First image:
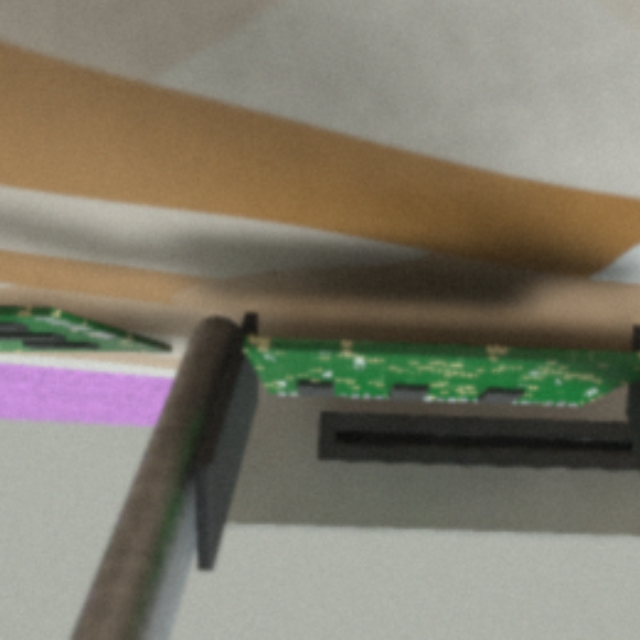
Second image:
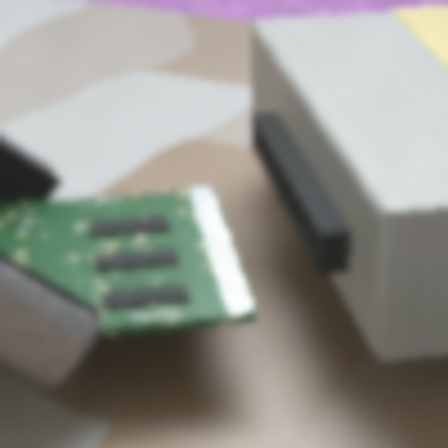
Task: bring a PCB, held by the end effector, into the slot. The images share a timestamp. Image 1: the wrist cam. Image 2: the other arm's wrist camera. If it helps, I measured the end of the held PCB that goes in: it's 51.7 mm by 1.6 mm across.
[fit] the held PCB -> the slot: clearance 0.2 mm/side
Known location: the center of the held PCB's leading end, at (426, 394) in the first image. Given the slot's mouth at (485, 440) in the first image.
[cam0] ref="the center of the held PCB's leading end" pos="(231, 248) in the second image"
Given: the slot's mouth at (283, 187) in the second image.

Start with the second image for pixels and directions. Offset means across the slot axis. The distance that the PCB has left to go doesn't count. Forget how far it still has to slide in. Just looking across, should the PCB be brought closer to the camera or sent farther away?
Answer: farther away
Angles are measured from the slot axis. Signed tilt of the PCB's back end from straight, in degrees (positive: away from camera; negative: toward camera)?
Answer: +2°
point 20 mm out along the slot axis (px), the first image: (496, 435)
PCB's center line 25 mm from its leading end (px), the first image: (438, 378)
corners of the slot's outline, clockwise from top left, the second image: (255, 132), (316, 241), (316, 251), (255, 141)
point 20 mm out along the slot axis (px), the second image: (174, 195)
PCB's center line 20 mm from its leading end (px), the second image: (118, 258)
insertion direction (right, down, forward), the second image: [0.98, -0.08, 0.16]
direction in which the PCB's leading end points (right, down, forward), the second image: [0.99, -0.08, 0.13]
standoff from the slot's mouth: 11.7 mm
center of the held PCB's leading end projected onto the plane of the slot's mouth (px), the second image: (296, 243)
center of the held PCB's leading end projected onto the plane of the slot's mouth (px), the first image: (423, 400)
